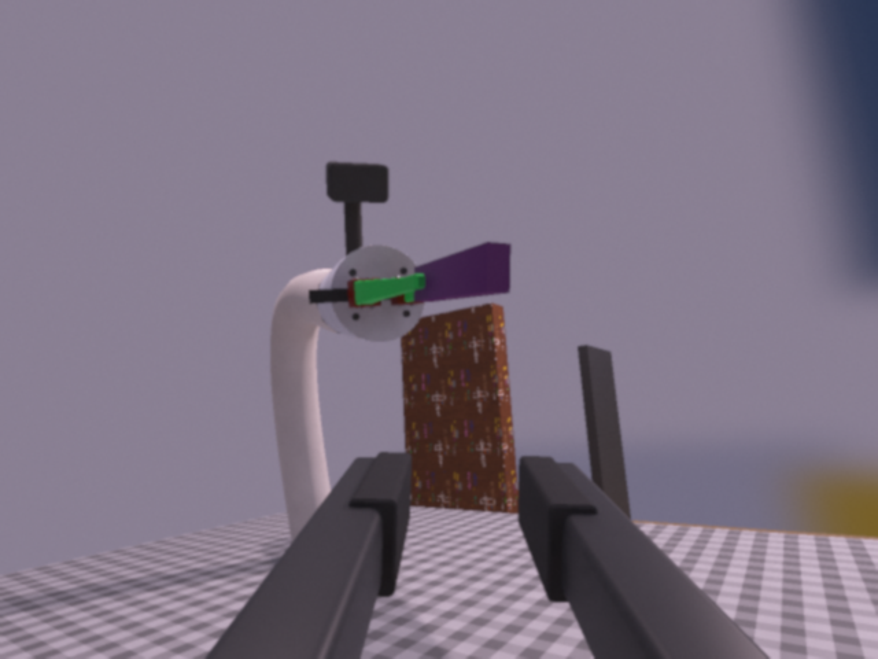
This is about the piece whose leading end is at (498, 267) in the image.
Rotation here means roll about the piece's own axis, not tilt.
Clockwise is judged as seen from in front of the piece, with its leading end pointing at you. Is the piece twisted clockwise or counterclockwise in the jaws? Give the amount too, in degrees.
clockwise, 5 degrees
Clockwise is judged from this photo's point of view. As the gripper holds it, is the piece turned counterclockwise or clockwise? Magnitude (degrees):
clockwise, 5 degrees
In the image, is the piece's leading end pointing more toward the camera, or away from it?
toward
